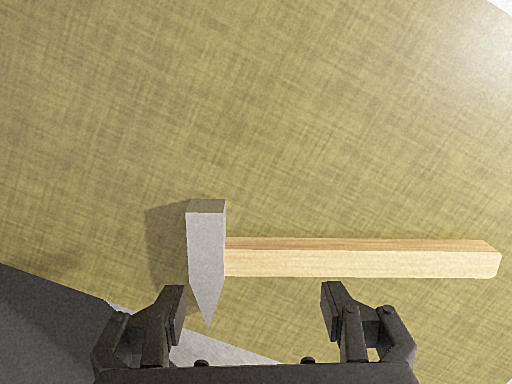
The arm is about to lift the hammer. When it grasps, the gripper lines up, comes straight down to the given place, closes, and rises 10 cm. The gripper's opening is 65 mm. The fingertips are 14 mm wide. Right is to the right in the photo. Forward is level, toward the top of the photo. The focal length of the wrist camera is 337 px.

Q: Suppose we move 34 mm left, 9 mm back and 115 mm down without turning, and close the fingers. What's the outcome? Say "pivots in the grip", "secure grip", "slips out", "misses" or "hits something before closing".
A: secure grip

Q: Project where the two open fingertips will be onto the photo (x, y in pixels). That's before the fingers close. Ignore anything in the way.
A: (169, 215) and (249, 213)

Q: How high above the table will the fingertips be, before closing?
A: 8 mm
